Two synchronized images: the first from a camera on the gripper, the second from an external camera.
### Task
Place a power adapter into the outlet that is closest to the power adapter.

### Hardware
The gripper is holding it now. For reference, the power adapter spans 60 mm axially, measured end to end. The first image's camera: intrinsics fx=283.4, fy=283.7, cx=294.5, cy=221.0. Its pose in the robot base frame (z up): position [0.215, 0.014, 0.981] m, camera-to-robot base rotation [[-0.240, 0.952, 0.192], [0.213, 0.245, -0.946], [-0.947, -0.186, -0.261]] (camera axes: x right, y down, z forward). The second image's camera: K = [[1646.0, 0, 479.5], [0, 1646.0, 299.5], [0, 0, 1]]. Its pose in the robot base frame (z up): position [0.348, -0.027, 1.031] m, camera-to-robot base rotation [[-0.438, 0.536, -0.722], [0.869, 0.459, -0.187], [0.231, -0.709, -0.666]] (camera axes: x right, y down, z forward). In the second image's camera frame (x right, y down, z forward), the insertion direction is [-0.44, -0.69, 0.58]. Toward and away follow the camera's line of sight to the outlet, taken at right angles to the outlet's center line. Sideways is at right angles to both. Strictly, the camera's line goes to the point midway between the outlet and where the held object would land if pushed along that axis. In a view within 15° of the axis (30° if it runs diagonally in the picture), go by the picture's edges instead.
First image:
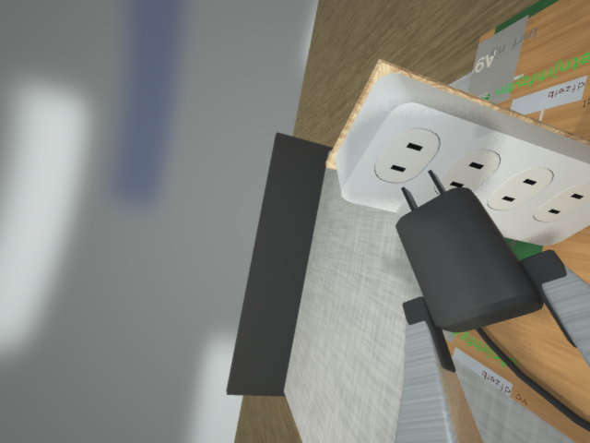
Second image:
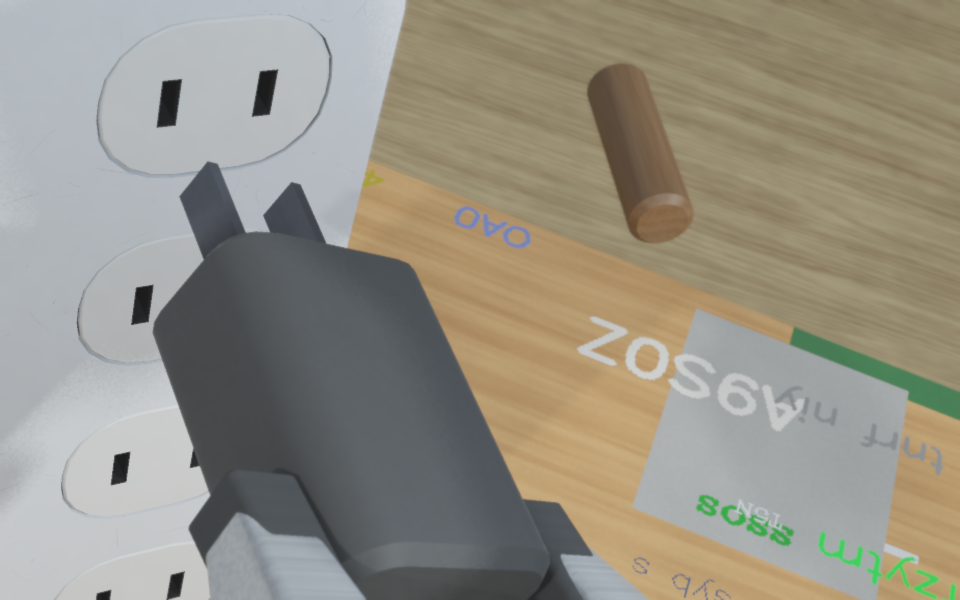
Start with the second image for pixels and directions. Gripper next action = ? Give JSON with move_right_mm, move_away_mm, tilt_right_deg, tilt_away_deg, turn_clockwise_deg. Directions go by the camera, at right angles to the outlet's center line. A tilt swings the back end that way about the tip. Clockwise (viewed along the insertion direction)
{"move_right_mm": 3.0, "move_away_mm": -1.9, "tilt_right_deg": 5, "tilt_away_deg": -4, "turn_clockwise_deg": -24}
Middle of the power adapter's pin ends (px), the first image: x=418, y=181
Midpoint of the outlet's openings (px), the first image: x=406, y=158
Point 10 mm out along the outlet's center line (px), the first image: x=412, y=172
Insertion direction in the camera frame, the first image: [-0.03, -0.76, 0.65]
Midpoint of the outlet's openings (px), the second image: x=217, y=98
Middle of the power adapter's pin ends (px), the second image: x=240, y=187
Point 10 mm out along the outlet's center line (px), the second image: x=246, y=149
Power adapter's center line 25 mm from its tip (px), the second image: x=306, y=349
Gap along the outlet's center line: 13.4 mm
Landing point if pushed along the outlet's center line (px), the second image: x=202, y=119
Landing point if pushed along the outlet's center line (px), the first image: x=409, y=162
